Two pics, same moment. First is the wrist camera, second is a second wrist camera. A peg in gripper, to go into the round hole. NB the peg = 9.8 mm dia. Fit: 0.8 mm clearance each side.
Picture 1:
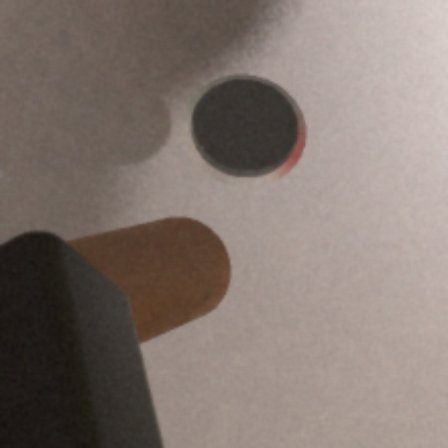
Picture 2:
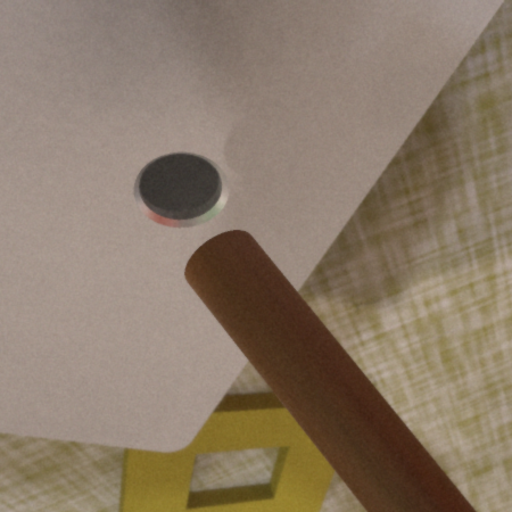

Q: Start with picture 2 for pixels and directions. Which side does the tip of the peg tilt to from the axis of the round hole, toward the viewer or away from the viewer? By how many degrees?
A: 15 degrees toward
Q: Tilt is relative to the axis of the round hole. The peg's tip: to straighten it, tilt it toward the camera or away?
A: Away, by 15°.
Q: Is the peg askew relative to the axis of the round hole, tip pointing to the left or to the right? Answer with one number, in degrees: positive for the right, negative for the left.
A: -18
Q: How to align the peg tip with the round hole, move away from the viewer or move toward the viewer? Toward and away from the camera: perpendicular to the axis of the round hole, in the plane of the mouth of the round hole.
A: Away
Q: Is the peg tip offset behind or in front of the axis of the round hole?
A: In front
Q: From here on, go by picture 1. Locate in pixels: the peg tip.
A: [180, 268]
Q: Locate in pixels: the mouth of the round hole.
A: [243, 131]
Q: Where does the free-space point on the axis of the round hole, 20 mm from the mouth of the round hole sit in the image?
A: [227, 211]
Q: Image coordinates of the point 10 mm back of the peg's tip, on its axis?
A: [146, 279]
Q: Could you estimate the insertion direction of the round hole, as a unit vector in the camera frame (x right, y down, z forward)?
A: [0.27, -0.33, 0.91]
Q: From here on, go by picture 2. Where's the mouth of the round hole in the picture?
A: [182, 191]
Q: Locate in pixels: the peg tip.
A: [220, 259]
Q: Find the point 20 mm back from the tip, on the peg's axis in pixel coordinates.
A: [314, 377]
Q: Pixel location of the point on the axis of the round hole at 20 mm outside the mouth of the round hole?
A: [212, 286]
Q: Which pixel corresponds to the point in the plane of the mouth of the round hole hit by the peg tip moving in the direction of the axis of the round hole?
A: [184, 151]
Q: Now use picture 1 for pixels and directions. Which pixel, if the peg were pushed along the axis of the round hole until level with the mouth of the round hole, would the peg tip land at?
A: [203, 173]
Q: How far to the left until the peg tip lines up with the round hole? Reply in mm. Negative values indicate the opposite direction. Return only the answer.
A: -3.2
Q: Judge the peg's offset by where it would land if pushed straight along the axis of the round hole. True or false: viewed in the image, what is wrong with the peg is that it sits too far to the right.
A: False
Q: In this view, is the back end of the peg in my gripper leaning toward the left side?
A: Yes
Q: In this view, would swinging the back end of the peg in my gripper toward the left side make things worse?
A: Yes
